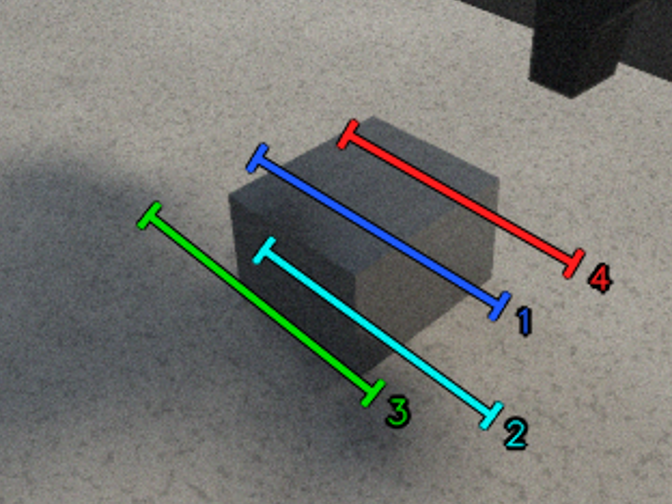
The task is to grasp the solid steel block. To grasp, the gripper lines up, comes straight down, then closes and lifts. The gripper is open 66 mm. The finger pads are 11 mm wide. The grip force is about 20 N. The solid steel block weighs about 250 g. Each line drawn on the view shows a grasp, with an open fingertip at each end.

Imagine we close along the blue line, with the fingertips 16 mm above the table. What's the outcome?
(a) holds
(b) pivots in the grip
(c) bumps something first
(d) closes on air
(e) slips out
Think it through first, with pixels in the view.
Open fingertips: [256, 158] and [499, 306]
Way in: clear.
The fingers overlap it by 9 mm from their tips.
Width at the pads: 33 mm
Once gripped, the pads press on it head-on.
Weight: about 250 g
Center of mass: [366, 238], 0 mm horizontally from the middle of where it's gripped
The pads can hold that.
Answer: a
